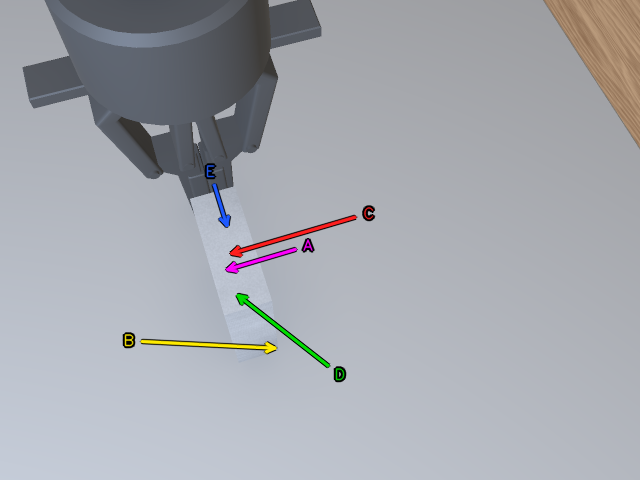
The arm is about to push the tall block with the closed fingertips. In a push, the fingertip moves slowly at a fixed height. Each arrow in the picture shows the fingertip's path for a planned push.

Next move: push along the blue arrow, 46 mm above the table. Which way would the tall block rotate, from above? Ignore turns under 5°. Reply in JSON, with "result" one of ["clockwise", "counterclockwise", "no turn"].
{"result": "no turn"}
